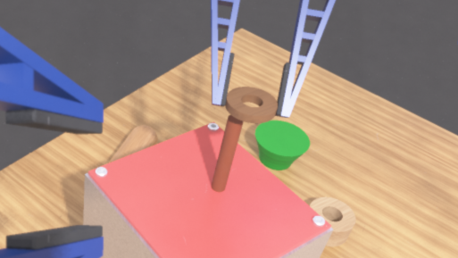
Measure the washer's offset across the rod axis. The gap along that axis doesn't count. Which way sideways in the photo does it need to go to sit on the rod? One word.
left

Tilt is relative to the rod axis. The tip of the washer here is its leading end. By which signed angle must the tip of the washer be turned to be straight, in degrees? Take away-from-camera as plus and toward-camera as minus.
+2°

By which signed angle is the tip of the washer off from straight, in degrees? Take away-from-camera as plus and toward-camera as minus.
-2°

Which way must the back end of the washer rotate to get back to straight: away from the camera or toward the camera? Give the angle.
Toward the camera, 2°
